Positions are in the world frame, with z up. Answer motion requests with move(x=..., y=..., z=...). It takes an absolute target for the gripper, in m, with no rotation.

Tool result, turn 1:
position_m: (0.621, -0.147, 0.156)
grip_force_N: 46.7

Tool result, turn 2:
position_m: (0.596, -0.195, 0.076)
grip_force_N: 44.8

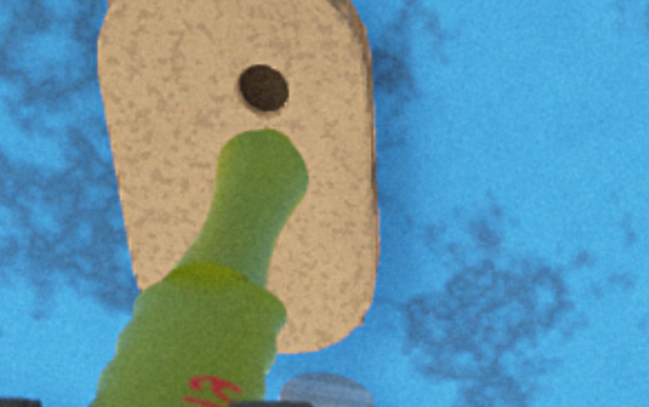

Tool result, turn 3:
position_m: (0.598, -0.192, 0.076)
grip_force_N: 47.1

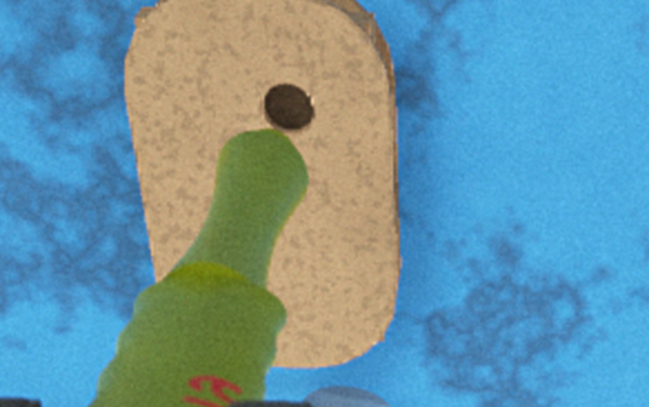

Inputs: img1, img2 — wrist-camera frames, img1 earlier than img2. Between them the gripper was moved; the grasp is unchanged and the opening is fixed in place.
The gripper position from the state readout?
(0.598, -0.192, 0.076)
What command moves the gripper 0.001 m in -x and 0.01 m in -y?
move(x=0.597, y=-0.202, z=0.076)
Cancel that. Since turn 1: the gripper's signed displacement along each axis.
(-0.023, -0.045, -0.080)
